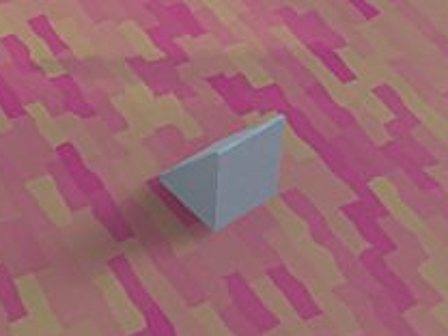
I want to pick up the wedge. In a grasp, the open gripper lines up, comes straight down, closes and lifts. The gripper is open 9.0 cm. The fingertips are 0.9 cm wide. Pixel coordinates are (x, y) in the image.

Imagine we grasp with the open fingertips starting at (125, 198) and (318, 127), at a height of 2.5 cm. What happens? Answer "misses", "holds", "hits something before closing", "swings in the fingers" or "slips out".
holds
